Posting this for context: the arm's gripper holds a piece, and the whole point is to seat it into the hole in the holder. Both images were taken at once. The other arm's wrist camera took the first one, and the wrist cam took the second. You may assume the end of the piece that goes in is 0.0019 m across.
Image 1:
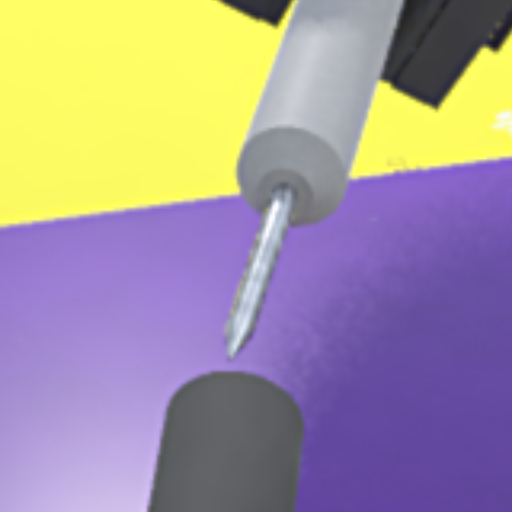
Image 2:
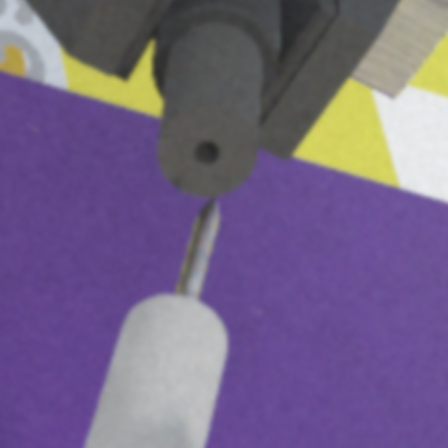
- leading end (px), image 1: x=229, y=358
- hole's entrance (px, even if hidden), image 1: x=234, y=425
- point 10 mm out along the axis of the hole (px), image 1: x=250, y=321
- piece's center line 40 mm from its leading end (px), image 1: x=339, y=31
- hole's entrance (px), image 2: x=207, y=152
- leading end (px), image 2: x=213, y=198
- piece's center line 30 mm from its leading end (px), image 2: x=151, y=422
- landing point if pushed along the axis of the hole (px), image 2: x=216, y=157
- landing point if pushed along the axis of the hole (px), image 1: x=219, y=423
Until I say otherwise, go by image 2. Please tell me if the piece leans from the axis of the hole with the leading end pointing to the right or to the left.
right
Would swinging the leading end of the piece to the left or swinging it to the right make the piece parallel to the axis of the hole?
left
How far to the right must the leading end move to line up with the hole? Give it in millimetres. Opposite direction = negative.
-1
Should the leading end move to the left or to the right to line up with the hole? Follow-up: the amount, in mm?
left, 1 mm
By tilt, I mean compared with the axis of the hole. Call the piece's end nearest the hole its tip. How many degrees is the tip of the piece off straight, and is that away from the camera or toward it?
2°, away from the camera
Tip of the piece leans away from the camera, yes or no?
Yes
